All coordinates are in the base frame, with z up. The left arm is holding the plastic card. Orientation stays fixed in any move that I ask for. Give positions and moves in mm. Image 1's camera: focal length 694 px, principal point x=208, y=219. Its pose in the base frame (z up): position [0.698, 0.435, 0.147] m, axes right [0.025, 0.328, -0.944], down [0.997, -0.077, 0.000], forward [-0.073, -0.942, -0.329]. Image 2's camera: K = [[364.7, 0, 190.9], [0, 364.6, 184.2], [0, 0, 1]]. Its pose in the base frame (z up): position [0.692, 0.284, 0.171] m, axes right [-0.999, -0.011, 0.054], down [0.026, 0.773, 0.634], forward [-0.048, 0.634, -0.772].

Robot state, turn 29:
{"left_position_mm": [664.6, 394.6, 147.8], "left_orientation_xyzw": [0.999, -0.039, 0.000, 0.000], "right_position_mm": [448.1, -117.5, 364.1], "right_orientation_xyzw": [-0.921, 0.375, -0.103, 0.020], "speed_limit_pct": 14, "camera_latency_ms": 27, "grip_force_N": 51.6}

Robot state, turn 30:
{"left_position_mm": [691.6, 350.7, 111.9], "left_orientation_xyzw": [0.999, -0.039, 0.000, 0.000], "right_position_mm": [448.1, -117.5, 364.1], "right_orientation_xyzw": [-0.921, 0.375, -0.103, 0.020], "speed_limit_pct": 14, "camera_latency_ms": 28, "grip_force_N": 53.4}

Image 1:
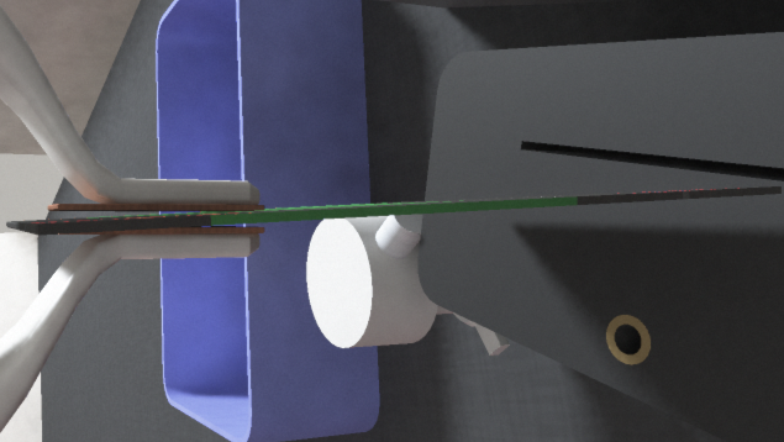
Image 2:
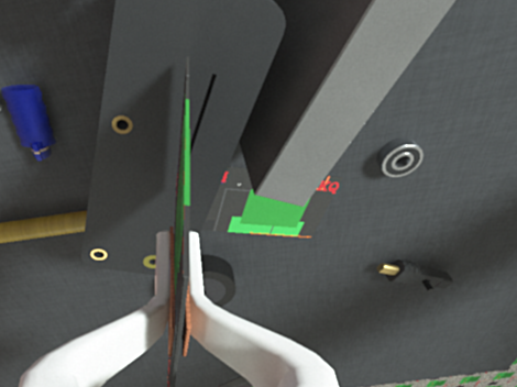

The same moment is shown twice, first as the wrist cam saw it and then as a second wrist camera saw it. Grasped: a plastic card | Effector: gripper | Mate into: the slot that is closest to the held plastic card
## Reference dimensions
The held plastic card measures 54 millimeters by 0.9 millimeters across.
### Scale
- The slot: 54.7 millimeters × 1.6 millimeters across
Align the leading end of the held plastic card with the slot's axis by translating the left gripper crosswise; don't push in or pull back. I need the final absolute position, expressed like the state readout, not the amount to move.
[687.0, 358.2, 111.9]
